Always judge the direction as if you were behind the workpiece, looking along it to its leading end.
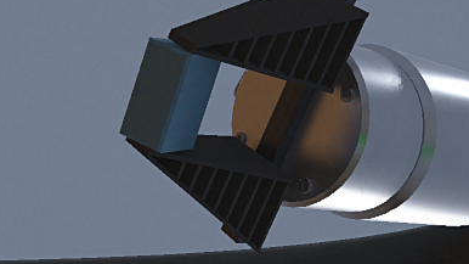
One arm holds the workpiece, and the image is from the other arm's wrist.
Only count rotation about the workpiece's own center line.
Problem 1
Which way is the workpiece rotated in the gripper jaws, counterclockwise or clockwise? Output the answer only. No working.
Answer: clockwise
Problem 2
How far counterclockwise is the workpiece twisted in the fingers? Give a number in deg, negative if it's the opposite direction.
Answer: -5
